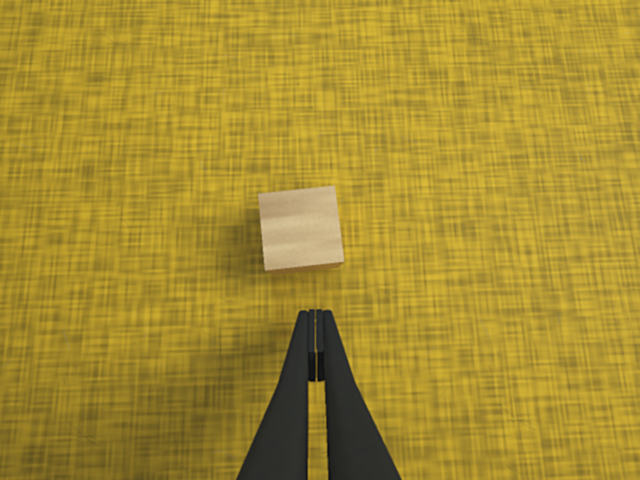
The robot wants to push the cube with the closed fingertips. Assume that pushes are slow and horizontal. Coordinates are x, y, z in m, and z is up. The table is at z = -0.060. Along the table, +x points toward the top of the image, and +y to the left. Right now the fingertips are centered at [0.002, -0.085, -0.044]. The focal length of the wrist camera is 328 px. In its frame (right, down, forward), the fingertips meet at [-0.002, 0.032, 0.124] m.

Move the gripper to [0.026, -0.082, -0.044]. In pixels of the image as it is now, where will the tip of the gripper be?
[307, 260]

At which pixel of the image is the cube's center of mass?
[302, 234]

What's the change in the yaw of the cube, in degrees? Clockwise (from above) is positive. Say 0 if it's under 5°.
0

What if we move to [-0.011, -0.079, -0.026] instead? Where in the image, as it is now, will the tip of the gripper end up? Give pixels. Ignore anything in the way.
[298, 373]

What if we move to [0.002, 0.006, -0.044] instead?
[73, 323]

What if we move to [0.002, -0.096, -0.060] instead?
[341, 319]

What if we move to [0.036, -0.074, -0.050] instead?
[290, 238]

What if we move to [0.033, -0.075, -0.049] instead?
[291, 246]
